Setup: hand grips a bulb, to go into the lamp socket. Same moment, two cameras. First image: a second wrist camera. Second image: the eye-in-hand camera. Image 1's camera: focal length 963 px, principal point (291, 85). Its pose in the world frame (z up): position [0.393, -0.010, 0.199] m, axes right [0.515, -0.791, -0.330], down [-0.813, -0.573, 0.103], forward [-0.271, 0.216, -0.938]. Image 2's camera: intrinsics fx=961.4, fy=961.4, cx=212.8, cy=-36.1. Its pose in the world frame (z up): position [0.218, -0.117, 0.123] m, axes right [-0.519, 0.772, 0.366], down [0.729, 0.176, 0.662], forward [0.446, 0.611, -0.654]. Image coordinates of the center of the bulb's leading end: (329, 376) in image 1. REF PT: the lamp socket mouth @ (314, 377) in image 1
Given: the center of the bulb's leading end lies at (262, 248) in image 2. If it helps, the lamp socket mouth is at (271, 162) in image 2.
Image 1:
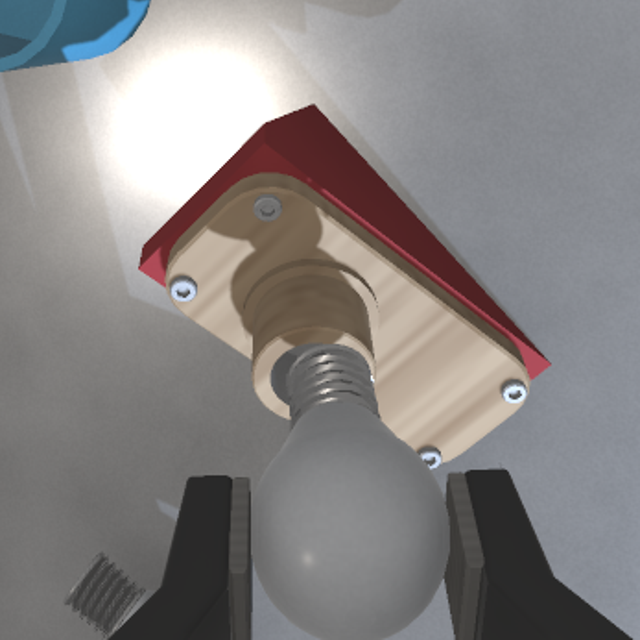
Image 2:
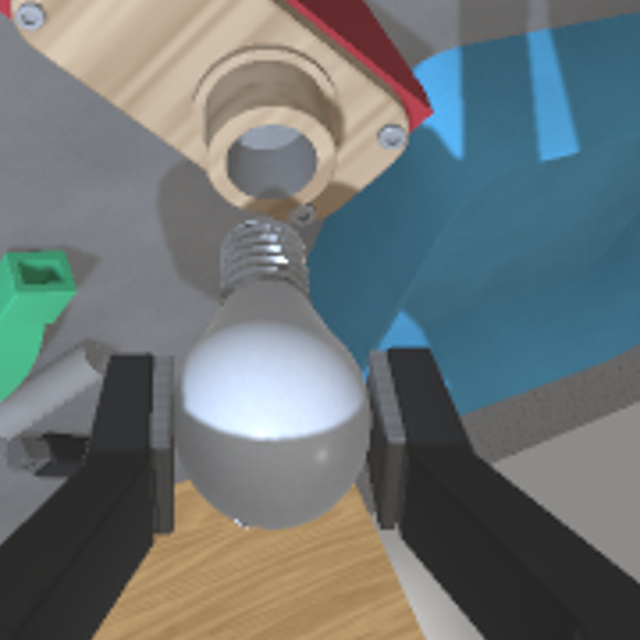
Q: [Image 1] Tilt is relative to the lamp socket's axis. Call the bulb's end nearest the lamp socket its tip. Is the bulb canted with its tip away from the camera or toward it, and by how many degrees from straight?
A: Tip away from the camera, 2°
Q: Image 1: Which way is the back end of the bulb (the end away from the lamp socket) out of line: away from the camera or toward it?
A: Toward it
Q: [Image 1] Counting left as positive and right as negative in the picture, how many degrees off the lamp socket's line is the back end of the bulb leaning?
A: -2°
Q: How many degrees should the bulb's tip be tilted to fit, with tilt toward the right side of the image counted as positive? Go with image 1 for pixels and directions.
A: 2°
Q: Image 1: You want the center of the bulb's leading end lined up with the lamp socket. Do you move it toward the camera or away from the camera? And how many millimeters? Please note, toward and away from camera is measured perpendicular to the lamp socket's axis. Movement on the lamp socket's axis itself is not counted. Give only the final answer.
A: away, 9.2 mm
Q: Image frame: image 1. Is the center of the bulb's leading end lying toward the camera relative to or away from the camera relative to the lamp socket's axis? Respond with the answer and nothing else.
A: toward
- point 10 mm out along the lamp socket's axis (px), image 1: (316, 420)
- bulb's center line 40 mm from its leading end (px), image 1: (357, 592)
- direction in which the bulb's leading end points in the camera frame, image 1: [-0.05, -0.39, 0.92]
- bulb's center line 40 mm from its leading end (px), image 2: (273, 482)
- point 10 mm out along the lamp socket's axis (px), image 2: (276, 202)
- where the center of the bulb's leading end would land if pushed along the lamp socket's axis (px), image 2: (258, 207)
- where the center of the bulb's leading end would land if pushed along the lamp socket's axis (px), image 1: (325, 335)
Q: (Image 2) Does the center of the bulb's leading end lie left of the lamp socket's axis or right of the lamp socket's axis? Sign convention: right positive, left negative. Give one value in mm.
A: -2.9
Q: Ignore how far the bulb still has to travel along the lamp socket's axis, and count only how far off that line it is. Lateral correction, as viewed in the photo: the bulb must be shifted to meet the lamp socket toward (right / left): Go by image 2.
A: Right
